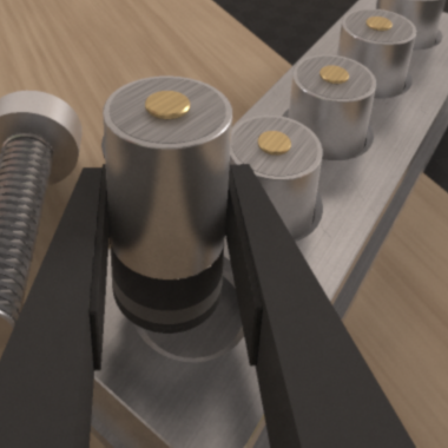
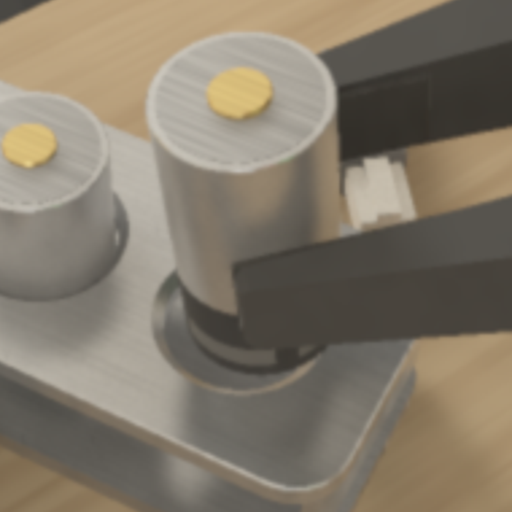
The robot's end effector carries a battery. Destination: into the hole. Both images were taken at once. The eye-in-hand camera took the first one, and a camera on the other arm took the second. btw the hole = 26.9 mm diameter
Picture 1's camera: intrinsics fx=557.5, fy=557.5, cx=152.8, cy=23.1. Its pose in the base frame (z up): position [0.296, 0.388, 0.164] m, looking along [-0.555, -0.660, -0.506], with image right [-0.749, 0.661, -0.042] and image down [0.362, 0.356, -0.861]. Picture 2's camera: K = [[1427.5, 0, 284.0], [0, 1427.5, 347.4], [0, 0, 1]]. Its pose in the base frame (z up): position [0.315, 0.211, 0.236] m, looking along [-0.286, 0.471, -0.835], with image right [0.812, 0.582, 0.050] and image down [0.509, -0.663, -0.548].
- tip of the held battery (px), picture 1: (166, 284)
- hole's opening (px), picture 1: (190, 298)
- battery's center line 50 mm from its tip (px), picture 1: (167, 107)
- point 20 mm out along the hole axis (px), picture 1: (190, 246)
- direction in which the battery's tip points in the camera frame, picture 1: [0.01, 0.91, 0.42]
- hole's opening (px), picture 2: (240, 317)
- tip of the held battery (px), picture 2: (264, 310)
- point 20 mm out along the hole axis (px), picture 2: (243, 247)
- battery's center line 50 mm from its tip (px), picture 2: (240, 97)
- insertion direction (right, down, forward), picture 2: [-0.05, 0.55, 0.83]
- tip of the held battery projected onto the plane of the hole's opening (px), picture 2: (262, 343)
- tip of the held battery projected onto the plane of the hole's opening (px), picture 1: (168, 309)
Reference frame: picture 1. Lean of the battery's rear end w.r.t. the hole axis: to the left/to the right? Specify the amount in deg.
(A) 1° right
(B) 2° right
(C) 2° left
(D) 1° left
B
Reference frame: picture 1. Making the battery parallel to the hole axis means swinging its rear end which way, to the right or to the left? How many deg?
left, 2°
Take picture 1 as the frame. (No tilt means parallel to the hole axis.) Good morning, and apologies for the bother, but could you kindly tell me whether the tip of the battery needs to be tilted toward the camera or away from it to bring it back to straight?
Away
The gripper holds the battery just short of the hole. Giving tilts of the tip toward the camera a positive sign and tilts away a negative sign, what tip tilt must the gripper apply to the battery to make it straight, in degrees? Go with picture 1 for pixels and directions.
-6°
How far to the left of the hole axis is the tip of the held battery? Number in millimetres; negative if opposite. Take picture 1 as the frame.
5.7
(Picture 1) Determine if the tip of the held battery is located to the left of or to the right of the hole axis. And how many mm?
left, 5.7 mm
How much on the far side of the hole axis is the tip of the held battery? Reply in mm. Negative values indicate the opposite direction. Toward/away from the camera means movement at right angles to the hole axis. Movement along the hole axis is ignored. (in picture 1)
-2.6
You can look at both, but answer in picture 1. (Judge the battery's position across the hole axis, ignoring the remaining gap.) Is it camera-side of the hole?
Yes.
